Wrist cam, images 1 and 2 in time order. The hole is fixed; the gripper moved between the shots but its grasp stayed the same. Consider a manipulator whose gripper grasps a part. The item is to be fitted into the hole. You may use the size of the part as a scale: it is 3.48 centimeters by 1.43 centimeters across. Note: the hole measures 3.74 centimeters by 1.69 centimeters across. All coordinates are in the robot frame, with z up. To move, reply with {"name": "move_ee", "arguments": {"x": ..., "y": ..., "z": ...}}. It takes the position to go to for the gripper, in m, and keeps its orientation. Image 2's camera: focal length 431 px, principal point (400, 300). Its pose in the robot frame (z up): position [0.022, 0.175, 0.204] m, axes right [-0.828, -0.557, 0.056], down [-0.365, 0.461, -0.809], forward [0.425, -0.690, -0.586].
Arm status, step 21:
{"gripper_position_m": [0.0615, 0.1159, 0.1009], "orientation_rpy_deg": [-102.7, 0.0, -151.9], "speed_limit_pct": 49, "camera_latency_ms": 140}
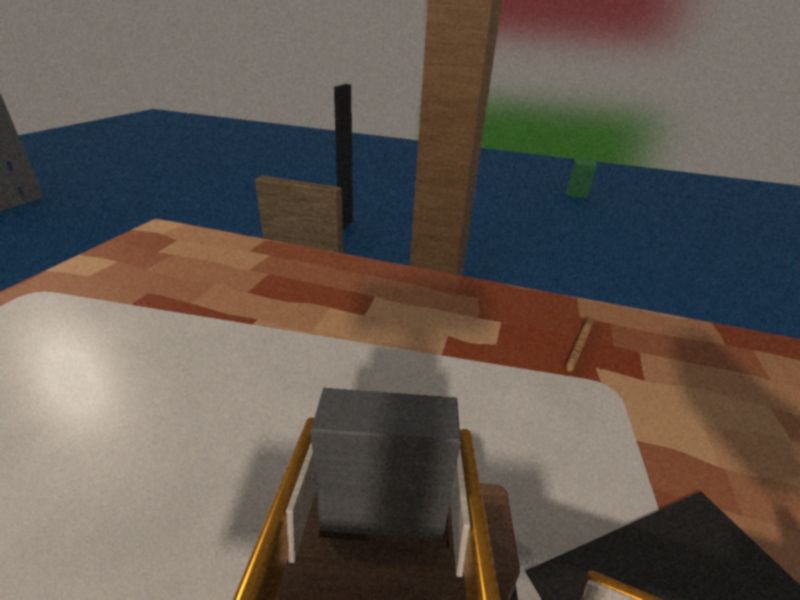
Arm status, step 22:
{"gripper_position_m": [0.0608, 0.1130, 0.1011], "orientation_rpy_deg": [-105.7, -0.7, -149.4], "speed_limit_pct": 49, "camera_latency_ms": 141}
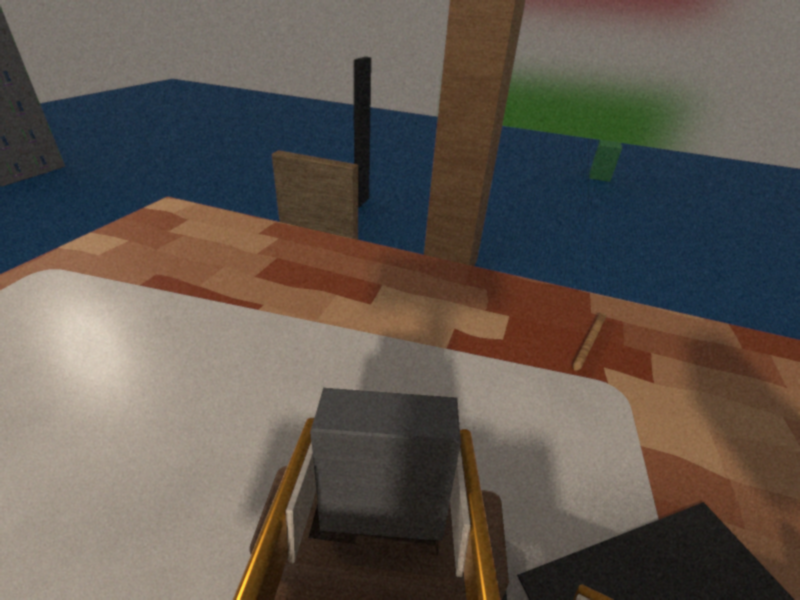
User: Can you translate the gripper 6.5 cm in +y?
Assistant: {"name": "move_ee", "arguments": {"x": 0.0608, "y": 0.1780, "z": 0.1011}}

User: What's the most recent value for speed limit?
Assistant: 49%

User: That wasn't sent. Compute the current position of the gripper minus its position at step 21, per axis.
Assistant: [-0.0007, -0.0029, 0.0002]
